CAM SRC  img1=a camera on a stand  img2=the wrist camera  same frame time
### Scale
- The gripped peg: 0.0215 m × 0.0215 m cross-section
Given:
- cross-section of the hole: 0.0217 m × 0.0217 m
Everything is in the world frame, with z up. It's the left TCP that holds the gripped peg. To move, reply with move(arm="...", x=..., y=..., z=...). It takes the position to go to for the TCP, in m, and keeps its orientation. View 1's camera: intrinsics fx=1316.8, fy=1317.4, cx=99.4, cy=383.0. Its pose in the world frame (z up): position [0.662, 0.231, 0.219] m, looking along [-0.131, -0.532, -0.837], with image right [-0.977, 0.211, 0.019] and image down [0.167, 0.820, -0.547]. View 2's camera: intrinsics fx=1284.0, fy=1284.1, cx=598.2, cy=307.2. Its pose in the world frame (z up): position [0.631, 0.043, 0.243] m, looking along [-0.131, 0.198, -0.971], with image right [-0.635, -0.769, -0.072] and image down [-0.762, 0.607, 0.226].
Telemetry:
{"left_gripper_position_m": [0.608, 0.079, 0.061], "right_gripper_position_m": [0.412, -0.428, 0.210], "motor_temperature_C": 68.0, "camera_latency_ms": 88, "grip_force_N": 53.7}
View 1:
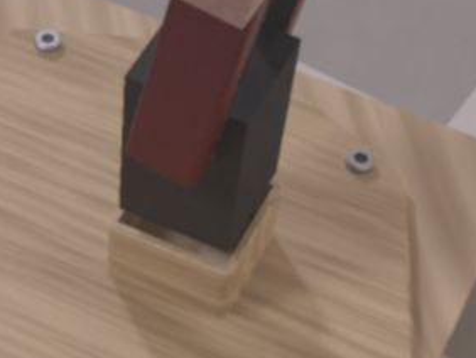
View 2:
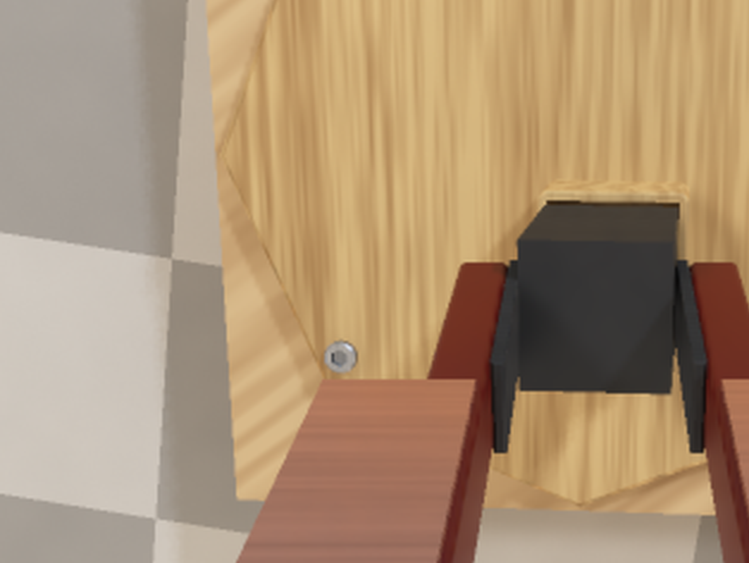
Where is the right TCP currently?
[0.412, -0.428, 0.210]
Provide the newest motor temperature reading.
68.0 C
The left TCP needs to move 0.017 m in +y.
move(arm="left", x=0.608, y=0.096, z=0.061)
